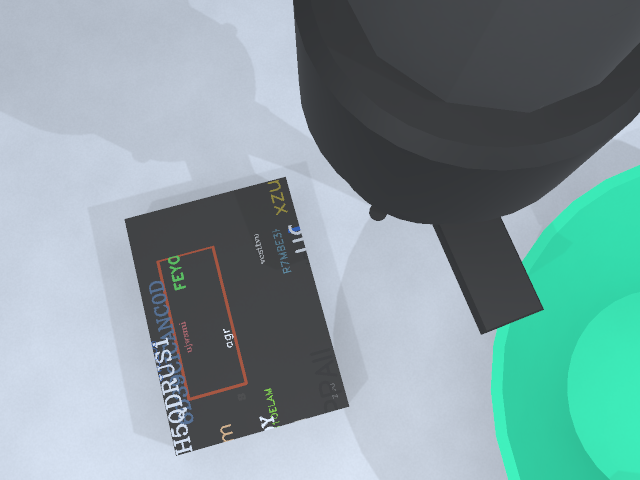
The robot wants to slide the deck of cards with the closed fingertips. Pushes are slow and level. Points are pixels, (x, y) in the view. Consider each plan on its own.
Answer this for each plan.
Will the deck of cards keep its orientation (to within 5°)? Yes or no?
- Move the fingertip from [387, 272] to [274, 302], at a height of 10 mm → Yes
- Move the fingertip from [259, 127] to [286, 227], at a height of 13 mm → No
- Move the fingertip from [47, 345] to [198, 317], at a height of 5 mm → Yes
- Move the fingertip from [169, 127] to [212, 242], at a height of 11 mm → Yes
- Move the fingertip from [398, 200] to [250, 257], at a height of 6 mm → No
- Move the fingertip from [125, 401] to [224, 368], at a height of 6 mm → No
